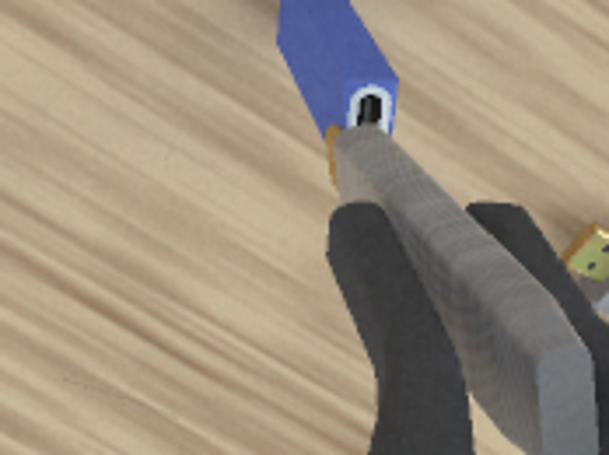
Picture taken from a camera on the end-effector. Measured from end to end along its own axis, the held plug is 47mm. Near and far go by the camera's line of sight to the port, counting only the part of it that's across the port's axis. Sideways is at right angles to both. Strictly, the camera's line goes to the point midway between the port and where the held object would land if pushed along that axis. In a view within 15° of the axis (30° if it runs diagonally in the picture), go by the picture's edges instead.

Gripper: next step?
Swing the held plug's tail end 10 degrees left and 4 degrees away from the camera, pivoting on its leading end. Twist it 8 degrees clockwise, as seen from its tail end. Move the held plug 5.0 mm right. Then guide it straight in.

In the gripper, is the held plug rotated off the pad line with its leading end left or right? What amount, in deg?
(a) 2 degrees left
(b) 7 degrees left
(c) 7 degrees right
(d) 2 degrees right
b

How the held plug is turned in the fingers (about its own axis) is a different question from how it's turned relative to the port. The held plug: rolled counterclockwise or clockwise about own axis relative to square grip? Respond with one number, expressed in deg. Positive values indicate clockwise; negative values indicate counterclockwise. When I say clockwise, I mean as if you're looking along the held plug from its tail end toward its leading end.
-9

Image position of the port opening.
(368, 124)

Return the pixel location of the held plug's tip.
(336, 154)

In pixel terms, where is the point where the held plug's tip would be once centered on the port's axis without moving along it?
(375, 138)

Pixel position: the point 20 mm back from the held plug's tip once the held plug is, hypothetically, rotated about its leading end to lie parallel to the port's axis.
(391, 265)

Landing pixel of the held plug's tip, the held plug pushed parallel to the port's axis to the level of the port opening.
(329, 140)

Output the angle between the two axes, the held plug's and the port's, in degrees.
10 degrees
